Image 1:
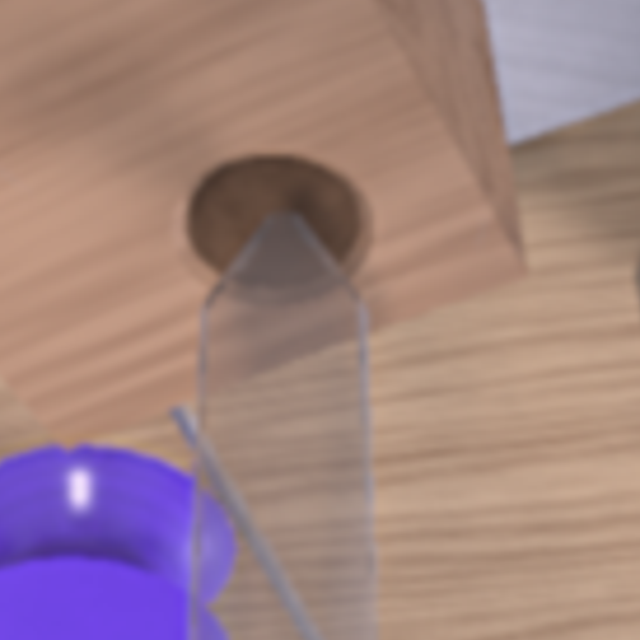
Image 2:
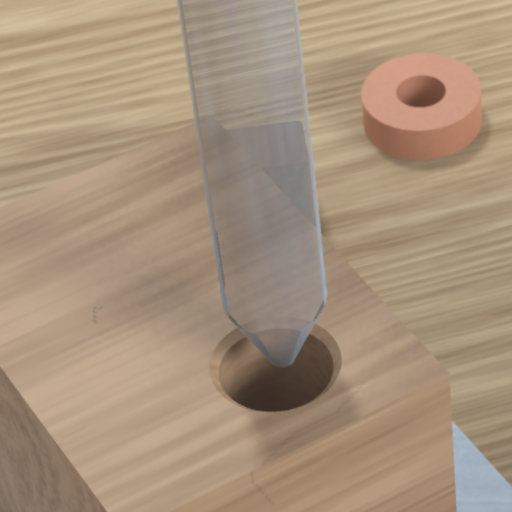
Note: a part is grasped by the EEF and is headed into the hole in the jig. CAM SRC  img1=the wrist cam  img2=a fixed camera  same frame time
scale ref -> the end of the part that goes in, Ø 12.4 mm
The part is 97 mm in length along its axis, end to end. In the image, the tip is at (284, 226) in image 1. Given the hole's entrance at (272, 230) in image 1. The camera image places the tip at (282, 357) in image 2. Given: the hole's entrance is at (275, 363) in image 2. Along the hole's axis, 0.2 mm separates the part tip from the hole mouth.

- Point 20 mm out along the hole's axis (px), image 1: (272, 397)
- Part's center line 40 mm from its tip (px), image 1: (283, 624)
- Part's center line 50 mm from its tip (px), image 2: (243, 51)
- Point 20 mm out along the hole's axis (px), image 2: (260, 243)
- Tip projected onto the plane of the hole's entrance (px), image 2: (282, 358)
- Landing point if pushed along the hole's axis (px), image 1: (284, 224)
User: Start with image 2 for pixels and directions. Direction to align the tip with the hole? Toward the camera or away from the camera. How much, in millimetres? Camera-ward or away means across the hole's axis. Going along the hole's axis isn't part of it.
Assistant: Toward, 0.6 mm
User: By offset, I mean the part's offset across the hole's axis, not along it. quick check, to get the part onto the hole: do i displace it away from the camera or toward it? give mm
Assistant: toward the camera, 0.6 mm
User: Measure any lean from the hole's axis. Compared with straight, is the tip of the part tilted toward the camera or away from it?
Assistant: The tip is tilted 4° away from the camera.
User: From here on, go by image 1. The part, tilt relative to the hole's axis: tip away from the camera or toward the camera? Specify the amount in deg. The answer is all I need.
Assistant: Toward, 4°
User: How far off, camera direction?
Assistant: 0.6 mm too close to the camera.
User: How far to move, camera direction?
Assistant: 0.6 mm away from the camera.
